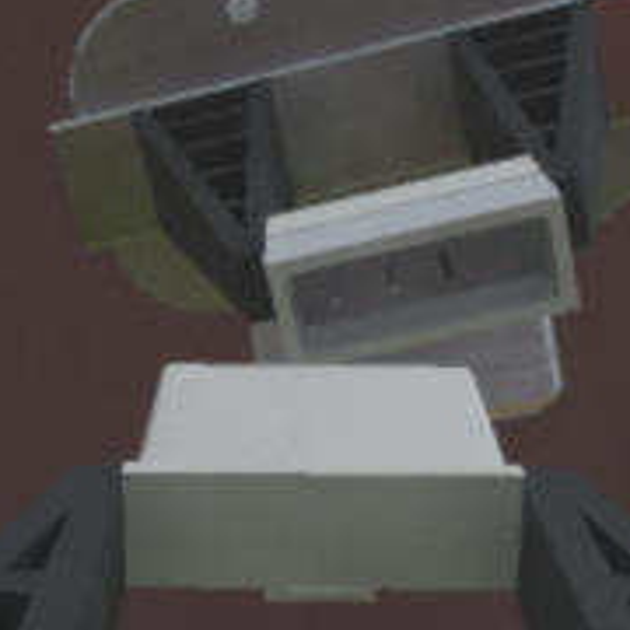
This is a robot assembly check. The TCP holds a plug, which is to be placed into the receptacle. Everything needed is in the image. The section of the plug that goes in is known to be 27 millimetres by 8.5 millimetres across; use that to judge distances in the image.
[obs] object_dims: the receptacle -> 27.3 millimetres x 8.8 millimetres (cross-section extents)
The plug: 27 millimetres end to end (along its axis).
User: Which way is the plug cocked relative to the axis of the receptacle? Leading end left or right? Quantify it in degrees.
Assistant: 0°

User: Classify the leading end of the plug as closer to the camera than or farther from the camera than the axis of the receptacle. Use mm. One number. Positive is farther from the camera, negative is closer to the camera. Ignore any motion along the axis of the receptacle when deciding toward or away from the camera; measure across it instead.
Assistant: 2.6

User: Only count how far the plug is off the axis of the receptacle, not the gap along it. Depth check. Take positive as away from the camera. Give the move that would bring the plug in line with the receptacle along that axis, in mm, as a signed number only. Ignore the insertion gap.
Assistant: -2.6

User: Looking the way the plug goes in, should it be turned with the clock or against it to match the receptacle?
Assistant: Against it

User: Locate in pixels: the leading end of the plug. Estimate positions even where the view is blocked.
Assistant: (316, 410)

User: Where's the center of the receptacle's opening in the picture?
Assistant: (423, 286)

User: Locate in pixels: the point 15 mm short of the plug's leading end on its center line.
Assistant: (319, 472)

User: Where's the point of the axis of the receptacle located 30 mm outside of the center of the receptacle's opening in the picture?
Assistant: (452, 377)

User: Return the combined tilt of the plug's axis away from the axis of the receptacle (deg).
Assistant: 0

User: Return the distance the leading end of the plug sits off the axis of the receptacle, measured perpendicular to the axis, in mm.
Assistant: 12.2
